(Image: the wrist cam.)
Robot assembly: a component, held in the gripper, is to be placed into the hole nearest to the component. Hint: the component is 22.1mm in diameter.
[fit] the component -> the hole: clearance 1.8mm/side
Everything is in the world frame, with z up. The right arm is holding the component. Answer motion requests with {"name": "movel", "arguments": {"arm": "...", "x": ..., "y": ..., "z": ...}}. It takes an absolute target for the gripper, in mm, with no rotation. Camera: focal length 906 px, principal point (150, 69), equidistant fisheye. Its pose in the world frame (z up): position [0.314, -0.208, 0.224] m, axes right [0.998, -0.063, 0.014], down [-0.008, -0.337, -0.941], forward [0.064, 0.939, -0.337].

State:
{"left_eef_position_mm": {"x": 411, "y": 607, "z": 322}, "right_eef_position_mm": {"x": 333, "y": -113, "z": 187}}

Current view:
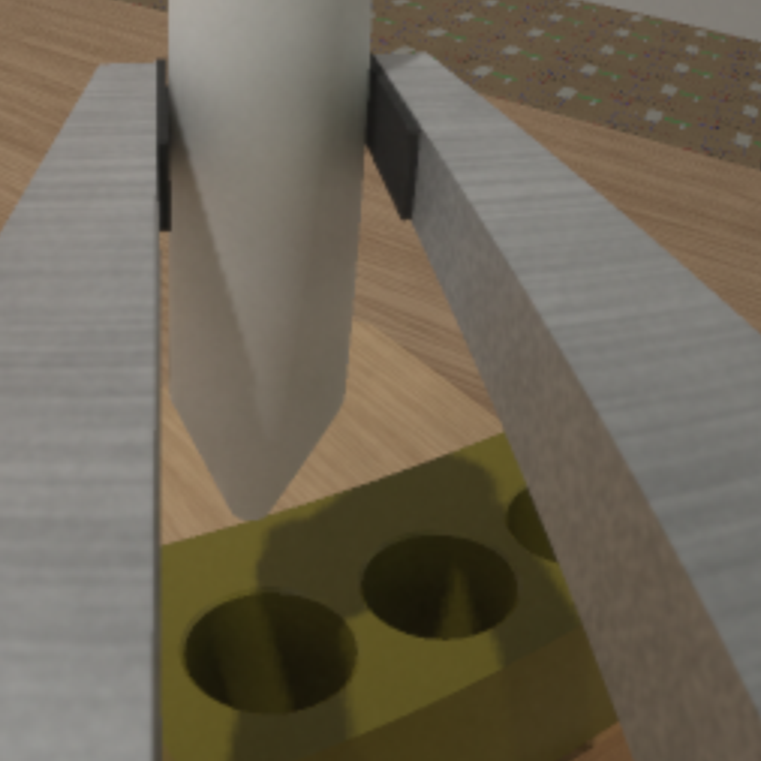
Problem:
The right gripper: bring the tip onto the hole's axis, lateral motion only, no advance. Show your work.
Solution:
Now at {"x": 333, "y": -113, "z": 187}
Move by {"x": 3, "y": -4, "z": 1}
x: 333 + 3 = 336
y: -113 - 4 = -117
z: 187 + 1 = 188
Final answer: {"name": "movel", "arguments": {"arm": "right", "x": 336, "y": -117, "z": 188}}
